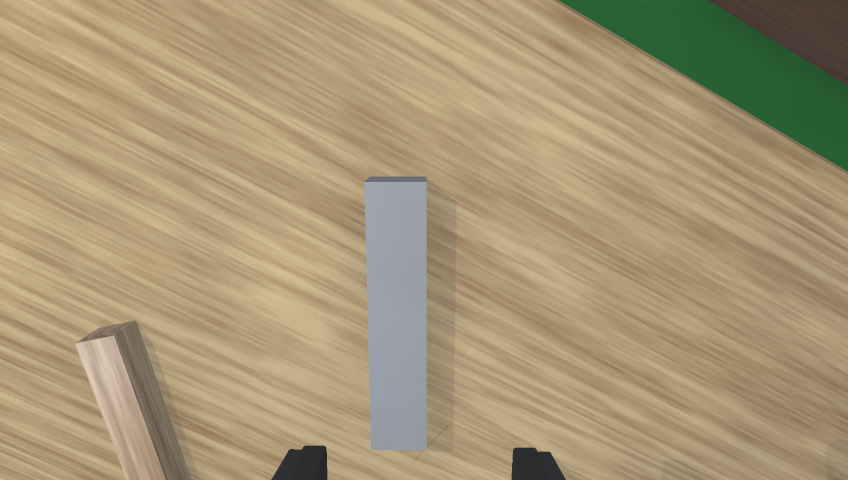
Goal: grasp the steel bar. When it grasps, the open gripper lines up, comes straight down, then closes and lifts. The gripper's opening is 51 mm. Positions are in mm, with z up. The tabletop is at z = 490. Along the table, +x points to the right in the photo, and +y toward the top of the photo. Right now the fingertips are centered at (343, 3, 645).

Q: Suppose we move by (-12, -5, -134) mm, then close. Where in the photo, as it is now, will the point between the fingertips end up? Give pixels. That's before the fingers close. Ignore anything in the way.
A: (399, 319)

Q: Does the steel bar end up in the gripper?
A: Yes

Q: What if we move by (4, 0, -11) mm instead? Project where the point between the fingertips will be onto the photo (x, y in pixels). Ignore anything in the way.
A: (434, 455)

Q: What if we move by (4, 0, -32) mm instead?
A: (432, 415)

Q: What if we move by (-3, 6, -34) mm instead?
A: (412, 398)

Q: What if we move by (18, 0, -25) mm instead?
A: (475, 428)

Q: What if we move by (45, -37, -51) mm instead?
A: (535, 475)
